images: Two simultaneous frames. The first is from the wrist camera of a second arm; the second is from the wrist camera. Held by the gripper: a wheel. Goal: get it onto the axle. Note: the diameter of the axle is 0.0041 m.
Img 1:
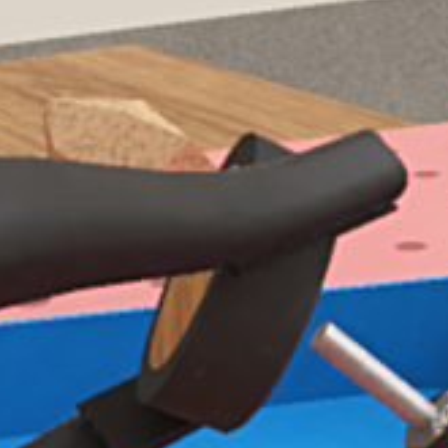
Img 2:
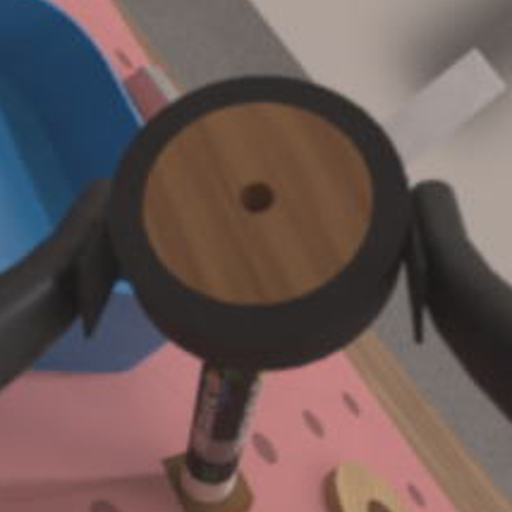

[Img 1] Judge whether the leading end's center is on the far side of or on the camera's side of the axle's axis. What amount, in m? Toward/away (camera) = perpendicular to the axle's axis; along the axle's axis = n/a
Far side, 0.0001 m
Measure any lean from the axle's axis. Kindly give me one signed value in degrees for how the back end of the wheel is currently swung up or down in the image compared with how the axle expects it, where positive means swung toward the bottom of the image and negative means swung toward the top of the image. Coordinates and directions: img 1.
+15°
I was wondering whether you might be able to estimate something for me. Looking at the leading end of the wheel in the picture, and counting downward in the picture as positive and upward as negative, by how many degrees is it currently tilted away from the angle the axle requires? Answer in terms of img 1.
-15°
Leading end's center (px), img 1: (280,303)
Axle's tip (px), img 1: (319,334)
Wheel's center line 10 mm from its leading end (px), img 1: (208,273)
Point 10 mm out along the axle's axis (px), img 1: (260,287)
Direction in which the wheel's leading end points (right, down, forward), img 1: [0.88, 0.35, 0.31]
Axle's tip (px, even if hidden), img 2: (257,270)
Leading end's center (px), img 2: (264,241)
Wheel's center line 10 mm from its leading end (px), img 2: (258,205)
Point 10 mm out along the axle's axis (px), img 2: (267,227)
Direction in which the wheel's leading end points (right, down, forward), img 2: [0.00, 0.59, 0.81]
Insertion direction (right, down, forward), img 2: [-0.20, 0.70, 0.68]
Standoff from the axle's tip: 0.0067 m
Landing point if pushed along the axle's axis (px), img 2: (257,269)
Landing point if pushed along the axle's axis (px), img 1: (319,334)
